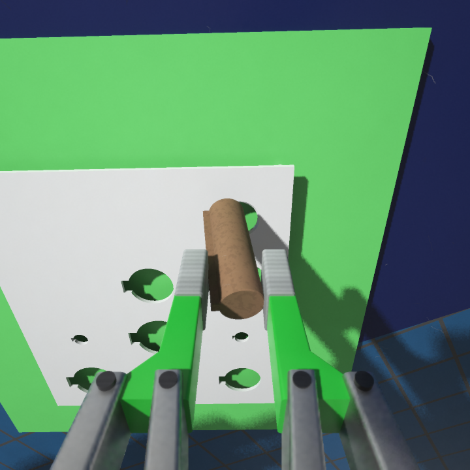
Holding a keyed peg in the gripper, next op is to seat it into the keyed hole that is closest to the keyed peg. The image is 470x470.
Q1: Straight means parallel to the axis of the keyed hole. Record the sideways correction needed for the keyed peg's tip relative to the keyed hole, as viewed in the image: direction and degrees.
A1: Right, 7°
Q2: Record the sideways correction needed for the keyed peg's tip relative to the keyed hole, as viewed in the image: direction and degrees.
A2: Right, 7°
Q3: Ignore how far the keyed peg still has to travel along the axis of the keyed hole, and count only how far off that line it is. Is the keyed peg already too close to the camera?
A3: Yes
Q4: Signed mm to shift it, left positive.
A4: -6.9 mm
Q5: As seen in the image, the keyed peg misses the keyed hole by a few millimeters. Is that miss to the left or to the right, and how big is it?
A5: To the left, 6.9 mm
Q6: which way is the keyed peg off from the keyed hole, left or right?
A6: left
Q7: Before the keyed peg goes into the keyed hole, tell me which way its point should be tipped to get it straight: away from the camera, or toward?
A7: Away
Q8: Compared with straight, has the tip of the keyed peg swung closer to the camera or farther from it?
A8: closer
